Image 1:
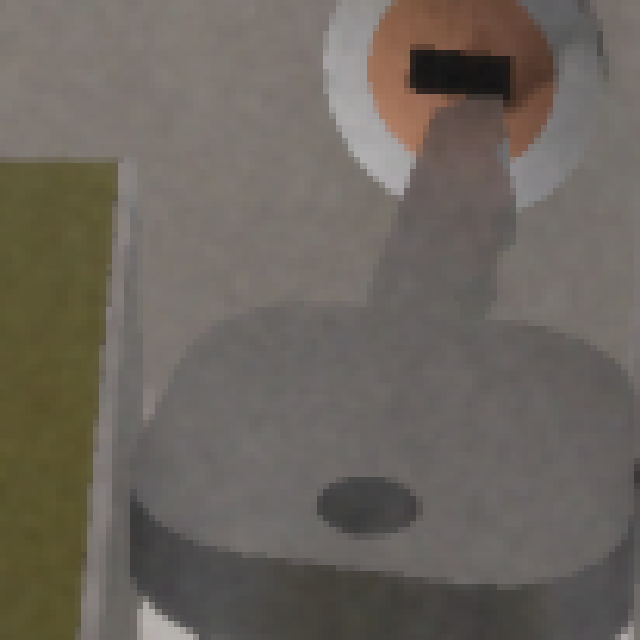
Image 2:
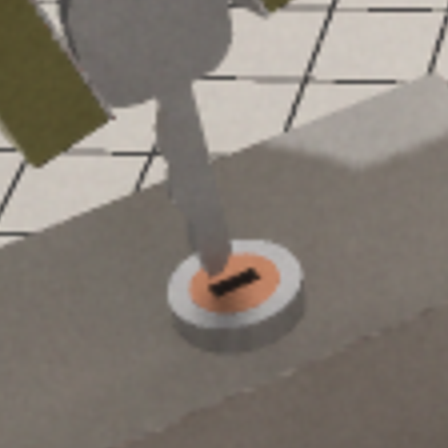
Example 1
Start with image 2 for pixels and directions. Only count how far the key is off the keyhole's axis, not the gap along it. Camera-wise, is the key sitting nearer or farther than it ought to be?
farther
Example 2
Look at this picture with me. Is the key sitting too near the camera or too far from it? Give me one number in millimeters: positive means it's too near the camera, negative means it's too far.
-1.2 mm
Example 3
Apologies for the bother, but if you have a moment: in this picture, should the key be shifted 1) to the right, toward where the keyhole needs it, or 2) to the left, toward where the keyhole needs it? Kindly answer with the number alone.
1
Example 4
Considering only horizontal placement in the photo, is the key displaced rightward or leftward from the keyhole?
It's displaced leftward.
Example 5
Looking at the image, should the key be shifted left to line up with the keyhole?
No
